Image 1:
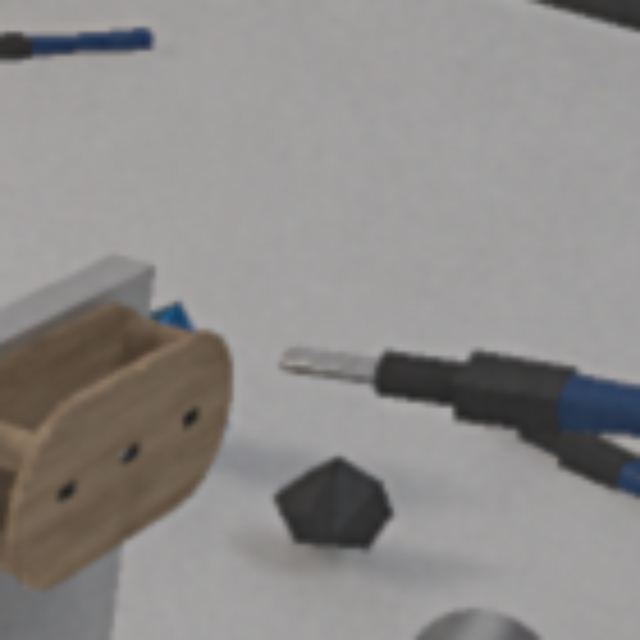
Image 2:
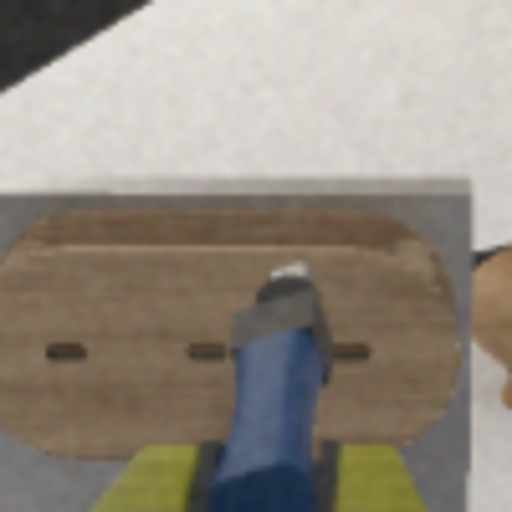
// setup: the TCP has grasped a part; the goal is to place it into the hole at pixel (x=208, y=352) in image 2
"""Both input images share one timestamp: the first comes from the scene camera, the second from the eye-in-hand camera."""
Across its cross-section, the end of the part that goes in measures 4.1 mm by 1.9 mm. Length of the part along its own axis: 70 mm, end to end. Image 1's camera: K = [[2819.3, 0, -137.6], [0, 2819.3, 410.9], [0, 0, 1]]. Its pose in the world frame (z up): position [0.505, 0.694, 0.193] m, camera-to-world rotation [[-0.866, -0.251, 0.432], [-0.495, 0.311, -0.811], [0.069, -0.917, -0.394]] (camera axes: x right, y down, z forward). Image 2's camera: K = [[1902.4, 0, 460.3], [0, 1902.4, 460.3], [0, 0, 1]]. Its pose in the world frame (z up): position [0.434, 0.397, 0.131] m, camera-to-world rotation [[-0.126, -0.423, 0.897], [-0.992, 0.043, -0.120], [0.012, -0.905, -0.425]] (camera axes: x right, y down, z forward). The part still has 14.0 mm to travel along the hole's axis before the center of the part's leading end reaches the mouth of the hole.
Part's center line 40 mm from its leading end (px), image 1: (605, 407)
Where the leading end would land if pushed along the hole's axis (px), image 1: (182, 327)
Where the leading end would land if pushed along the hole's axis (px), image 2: (297, 228)
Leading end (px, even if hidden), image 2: (291, 273)
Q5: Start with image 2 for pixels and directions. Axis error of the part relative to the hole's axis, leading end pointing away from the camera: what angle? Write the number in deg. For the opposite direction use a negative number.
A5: 7.7
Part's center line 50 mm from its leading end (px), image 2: (274, 418)
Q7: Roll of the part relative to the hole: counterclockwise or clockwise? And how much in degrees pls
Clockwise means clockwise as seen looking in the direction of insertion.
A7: Can't tell exactly from this view: somewhere between 2.0 degrees counterclockwise and 35.0 degrees counterclockwise. I'd look again from closer, or from another side.
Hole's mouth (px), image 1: (130, 453)
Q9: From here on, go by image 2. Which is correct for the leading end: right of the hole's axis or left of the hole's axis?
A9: Right
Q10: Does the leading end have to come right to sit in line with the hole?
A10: No
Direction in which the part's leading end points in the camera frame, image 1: [-0.83, -0.15, 0.53]
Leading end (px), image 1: (283, 358)
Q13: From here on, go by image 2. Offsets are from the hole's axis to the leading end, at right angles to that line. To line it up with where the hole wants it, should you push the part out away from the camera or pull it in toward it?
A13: Push out
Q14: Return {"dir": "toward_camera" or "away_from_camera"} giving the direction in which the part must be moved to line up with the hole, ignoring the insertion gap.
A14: {"dir": "away_from_camera"}
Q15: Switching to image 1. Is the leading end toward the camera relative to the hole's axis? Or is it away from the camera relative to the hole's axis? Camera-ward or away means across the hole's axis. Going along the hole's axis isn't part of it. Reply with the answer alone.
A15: Away
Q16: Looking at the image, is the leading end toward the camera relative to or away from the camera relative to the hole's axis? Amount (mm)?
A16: Away, 3.2 mm
